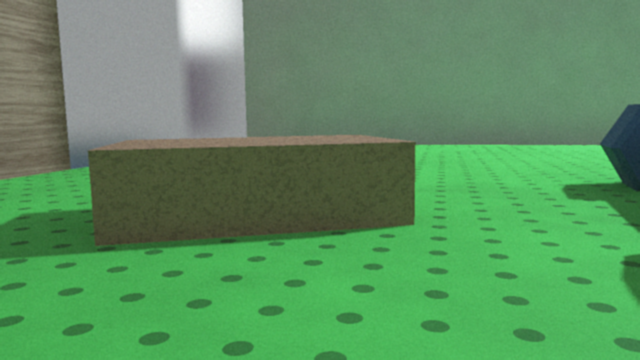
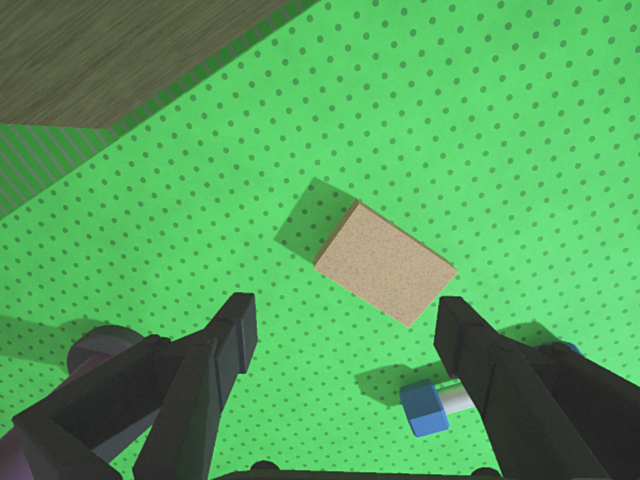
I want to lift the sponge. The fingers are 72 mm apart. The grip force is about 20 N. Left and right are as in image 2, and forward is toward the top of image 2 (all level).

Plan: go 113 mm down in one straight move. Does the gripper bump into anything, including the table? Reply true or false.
false
